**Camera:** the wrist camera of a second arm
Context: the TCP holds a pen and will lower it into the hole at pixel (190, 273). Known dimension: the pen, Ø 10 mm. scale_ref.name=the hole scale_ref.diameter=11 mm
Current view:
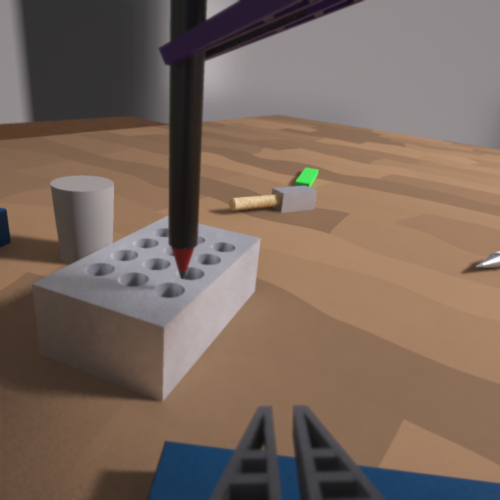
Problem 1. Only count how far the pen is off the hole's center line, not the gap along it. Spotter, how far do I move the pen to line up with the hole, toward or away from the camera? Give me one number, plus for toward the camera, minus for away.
-13 mm
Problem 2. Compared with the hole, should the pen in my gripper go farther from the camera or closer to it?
It should go farther from the camera.
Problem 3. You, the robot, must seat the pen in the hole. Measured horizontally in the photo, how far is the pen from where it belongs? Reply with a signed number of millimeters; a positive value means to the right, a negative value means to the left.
-3 mm
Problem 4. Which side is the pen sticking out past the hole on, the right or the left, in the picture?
left
